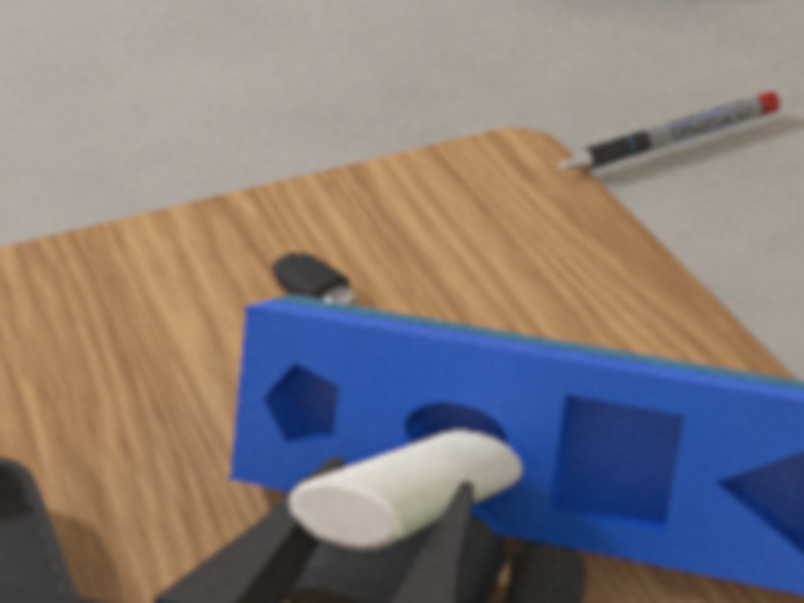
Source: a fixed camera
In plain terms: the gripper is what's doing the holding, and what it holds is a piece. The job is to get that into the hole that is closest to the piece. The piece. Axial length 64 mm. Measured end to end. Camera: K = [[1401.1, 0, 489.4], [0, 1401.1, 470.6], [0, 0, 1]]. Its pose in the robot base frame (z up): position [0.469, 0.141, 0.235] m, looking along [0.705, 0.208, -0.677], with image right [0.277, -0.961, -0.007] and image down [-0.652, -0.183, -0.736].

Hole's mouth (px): x=455, y=433
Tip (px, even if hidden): x=475, y=459
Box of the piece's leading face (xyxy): [433, 436, 518, 483]
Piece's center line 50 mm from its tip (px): x=376, y=500
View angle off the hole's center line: 18°
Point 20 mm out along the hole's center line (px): x=430, y=449
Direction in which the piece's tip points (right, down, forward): [0.37, -0.16, 0.91]
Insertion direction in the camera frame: [0.24, -0.20, 0.95]
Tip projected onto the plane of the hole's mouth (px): x=478, y=457

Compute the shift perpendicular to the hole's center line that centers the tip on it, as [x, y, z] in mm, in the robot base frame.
[2.2, 6.2, 3.8]

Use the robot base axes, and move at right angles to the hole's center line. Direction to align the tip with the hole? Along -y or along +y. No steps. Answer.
+y

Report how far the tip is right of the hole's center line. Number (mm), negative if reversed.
6

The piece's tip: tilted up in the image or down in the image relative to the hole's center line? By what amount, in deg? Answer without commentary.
Down, 1°

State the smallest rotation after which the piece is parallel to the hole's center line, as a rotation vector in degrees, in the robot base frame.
[4, 0, 7]

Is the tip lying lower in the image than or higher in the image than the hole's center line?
Lower

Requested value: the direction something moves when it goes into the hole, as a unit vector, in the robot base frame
[0.87, 0.00, -0.50]
